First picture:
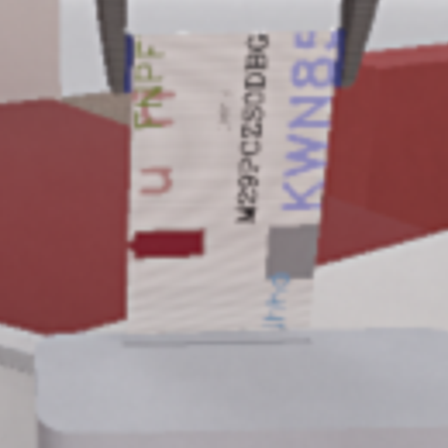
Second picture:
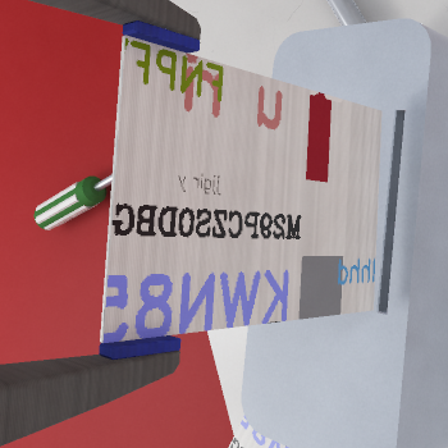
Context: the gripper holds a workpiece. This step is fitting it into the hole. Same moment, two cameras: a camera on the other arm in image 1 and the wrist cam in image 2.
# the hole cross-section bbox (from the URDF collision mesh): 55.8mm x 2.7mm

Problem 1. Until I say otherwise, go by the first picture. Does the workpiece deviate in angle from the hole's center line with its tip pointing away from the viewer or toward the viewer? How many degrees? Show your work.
If it were straight, the workpiece would be seen about 65° from end-on
It's seen about 65° from end-on
Its tail end leans 65 - 65 = 0°
Final answer: 0°
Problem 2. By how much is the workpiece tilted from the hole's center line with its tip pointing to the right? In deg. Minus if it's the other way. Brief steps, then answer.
Tip at (218, 330)
50 mm back along its center line: (228, 165)
If it were straight, that would be at (228, 165)
The difference has a component of 0.0 px to the left
At about 3.72 px/mm, that's 0.0 / 3.72 = 0.0 mm
Its tail end leans asin(0.0 / 50) = 0° that way
Final answer: 0
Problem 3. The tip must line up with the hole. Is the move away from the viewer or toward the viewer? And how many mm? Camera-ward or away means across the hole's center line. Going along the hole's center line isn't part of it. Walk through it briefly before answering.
The first picture: tip at (218, 330), hole at (216, 342)
The second picture: tip at (376, 209), hole at (391, 210)
Let g be the gap along the axis, d the offset away from the first picture's camera, and s the offset to the right in the first picture
s ≈ 0.4 mm
In the first picture it looks 3.4 mm out along the axis: 0.9 g + 0.44 d = 3.4
In the second picture it looks 3.8 mm out along the axis: 0.51 g - 0.84 d + 0.2 s = 3.8
Solving: g = 4.6 mm, d = -1.6 mm
Final answer: away, 1.6 mm
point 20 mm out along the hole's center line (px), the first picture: (219, 279)
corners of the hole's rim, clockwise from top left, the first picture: (121, 342), (308, 338), (311, 342), (122, 346)
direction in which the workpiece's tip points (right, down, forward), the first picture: [0.01, 0.94, 0.34]
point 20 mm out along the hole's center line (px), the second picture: (349, 206)
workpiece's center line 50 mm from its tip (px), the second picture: (251, 198)
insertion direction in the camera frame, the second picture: [0.69, 0.10, 0.72]
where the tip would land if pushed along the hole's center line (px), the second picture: (385, 210)
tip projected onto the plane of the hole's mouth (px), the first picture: (217, 344)
